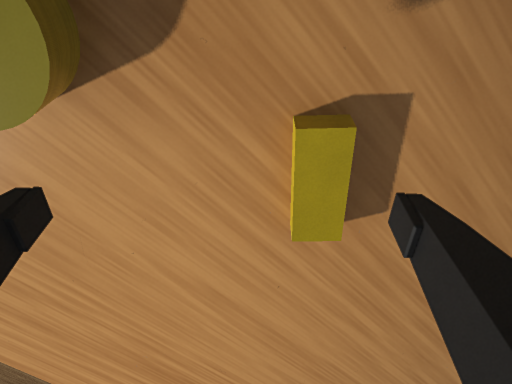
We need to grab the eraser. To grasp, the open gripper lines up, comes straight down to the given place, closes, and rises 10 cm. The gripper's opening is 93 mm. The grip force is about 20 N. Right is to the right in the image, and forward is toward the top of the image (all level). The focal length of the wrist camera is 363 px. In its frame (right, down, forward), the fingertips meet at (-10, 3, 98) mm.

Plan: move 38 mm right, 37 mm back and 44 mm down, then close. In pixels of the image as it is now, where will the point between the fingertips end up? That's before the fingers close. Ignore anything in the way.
(322, 213)

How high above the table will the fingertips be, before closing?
14 mm

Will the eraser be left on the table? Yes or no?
Yes
